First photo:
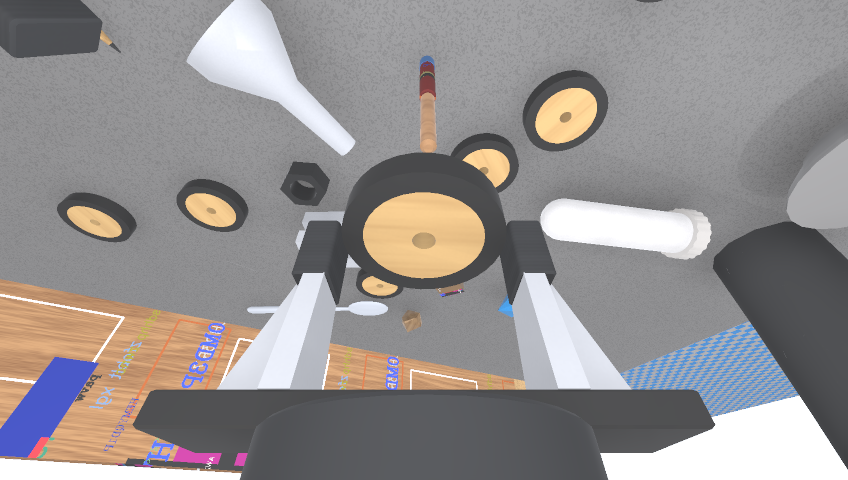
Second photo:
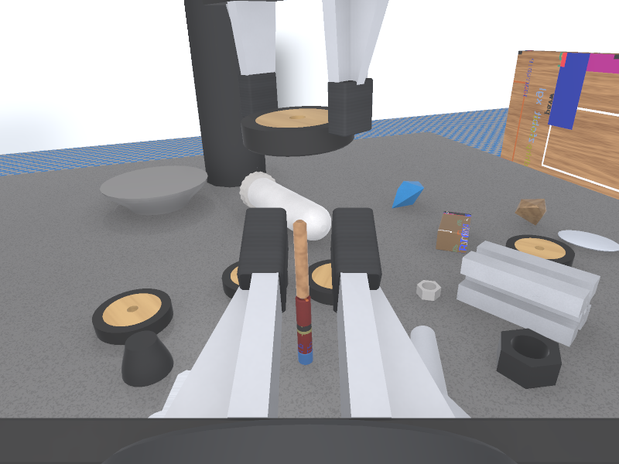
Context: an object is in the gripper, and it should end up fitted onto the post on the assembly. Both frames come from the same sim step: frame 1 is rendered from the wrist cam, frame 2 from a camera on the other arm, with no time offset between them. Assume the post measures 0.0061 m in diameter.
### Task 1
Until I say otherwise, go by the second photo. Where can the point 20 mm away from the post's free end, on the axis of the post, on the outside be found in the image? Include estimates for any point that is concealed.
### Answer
(297, 177)

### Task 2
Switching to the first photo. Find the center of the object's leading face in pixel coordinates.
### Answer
(424, 218)

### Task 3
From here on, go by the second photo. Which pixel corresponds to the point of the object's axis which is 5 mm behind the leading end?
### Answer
(298, 127)

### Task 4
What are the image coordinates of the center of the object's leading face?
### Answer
(298, 140)

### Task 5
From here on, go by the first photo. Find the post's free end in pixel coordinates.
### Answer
(428, 148)

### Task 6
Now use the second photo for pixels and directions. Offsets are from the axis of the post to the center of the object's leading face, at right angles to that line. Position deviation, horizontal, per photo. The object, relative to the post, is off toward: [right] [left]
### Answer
Right

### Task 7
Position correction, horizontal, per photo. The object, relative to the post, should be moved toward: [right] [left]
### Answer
Left

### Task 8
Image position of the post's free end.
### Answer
(299, 221)

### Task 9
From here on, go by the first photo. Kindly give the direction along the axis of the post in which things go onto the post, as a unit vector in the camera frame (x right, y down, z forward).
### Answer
[0.00, -0.74, 0.67]

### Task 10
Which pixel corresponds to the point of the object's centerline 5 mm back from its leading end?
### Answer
(424, 230)

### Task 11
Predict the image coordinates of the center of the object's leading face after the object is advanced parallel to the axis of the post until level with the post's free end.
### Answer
(424, 149)

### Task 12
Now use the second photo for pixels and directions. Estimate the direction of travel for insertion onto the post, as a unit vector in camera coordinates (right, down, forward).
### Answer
[0.03, 0.90, 0.43]

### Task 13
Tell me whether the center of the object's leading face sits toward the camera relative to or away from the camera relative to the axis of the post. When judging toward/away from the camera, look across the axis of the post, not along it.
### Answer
Toward

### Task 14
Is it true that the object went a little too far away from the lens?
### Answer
No

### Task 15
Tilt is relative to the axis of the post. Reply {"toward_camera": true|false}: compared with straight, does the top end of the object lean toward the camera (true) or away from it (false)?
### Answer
{"toward_camera": true}

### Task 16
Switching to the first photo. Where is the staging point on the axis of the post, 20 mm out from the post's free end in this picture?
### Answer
(428, 183)

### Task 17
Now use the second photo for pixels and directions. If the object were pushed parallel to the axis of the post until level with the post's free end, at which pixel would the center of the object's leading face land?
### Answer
(302, 222)

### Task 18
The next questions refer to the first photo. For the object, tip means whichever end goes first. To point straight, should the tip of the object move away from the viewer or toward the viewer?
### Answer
toward

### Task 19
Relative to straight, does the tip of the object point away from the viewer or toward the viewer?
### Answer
away
